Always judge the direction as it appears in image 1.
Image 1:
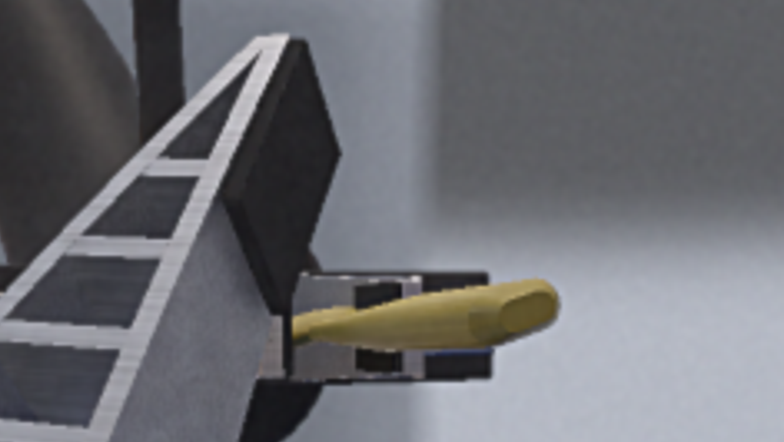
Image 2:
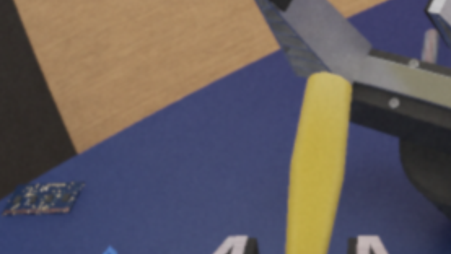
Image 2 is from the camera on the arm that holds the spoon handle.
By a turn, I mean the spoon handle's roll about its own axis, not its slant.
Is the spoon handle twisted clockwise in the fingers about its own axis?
no
